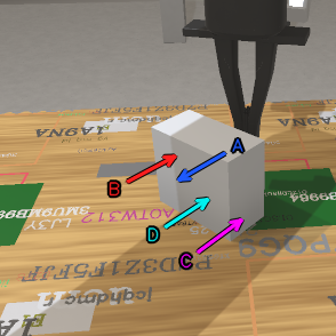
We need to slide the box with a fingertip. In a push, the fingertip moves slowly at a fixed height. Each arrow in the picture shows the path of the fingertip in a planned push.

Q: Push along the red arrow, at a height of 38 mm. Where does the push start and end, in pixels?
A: From (128, 181) to (174, 156)

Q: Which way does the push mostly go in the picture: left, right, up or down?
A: right

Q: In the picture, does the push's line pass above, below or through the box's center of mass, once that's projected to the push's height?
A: Above it

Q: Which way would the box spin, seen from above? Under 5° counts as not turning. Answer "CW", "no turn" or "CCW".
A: CW
